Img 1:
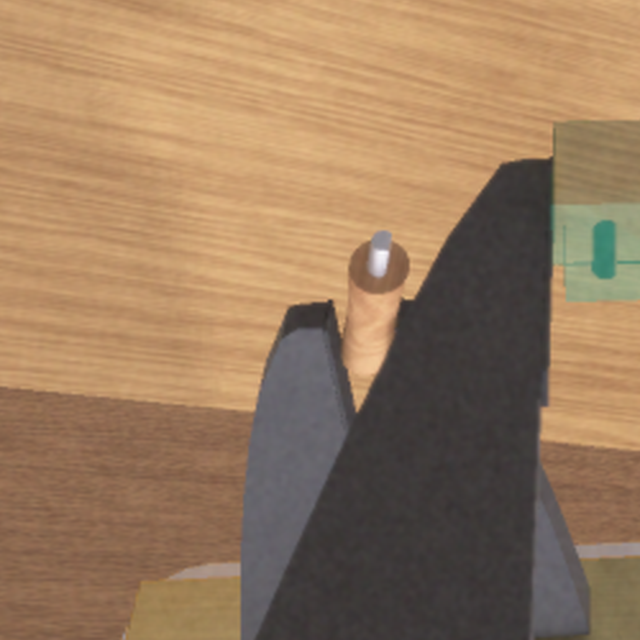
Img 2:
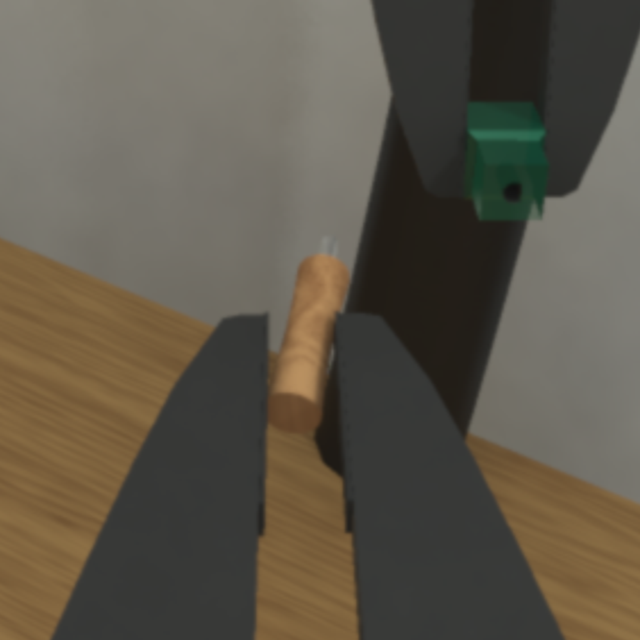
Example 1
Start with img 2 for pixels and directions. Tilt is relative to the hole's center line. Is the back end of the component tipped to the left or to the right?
left
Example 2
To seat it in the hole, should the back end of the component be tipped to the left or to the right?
right
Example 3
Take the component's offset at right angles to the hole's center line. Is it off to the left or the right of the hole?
left
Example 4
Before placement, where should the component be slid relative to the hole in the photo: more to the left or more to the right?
It should be slid more to the right.
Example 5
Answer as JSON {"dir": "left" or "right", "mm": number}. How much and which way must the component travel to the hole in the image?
{"dir": "right", "mm": 33.7}
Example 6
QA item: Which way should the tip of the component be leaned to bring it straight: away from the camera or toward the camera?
The tip should be leaned 7° away from the camera.
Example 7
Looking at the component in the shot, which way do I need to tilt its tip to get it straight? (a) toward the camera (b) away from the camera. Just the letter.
b
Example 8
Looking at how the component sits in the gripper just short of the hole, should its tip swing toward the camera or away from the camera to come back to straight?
Its tip should swing 7° away from the camera.
